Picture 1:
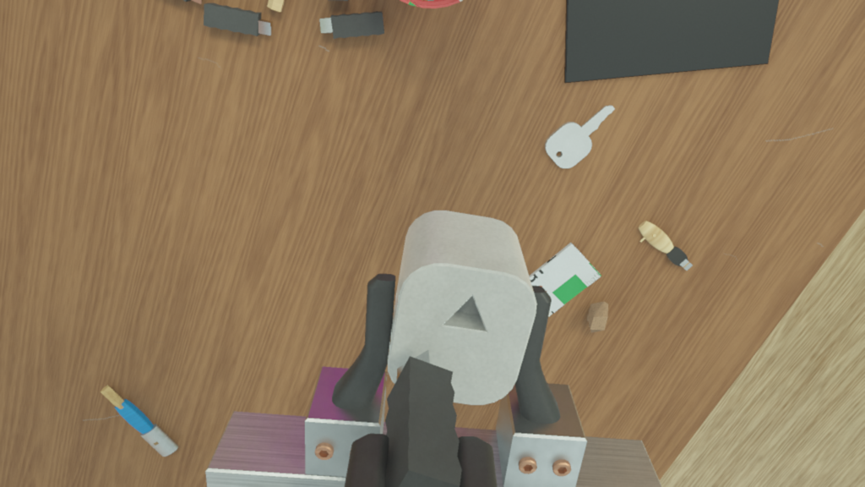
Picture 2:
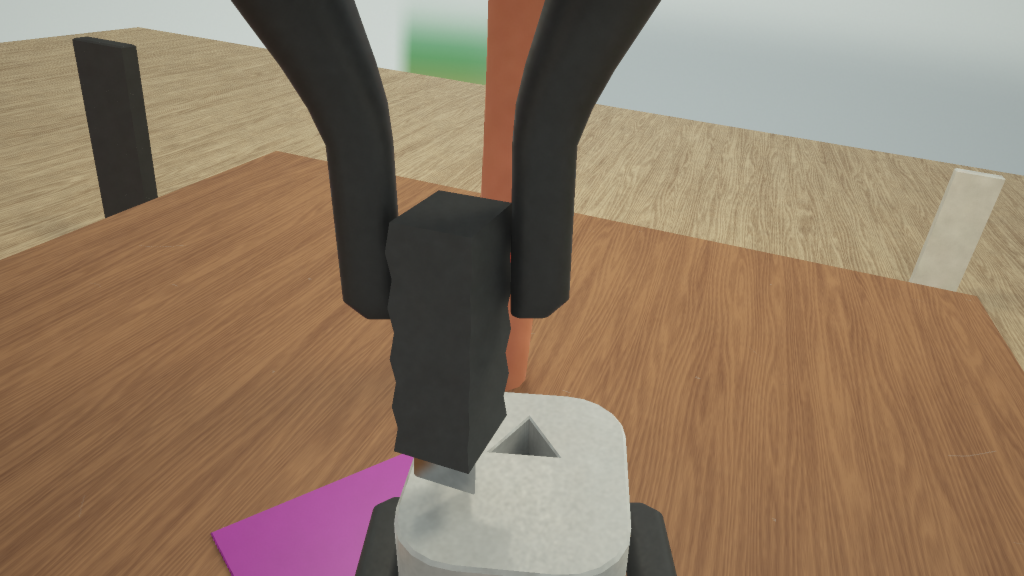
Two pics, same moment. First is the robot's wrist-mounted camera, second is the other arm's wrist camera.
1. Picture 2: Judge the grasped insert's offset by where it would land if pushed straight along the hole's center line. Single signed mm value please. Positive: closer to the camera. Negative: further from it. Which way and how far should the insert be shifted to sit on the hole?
-9.7
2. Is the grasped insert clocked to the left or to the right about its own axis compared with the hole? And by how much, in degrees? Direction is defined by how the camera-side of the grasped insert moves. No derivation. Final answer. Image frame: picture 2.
left, 15°
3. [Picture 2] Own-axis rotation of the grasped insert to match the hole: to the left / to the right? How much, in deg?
right, 15°
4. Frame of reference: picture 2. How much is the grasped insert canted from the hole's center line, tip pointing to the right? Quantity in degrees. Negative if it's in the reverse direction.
-2
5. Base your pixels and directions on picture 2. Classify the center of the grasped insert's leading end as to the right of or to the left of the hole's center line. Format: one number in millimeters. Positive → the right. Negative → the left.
-9.2
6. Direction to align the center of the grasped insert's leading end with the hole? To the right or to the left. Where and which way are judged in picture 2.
right
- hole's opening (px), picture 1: (467, 318)
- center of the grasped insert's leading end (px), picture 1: (419, 365)
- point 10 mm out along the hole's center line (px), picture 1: (469, 347)
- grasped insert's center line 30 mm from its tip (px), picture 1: (420, 485)
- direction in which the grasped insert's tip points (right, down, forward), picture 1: [-0.02, -0.43, 0.90]
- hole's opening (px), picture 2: (525, 441)
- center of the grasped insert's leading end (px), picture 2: (452, 473)
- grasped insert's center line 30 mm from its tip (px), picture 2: (453, 240)
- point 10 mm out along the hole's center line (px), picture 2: (527, 378)
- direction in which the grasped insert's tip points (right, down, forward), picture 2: [-0.04, 0.89, 0.45]
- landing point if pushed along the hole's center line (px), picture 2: (453, 493)
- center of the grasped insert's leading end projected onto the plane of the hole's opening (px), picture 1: (419, 356)
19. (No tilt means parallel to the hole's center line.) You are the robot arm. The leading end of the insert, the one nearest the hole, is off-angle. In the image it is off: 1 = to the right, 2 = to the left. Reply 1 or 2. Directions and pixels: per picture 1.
2
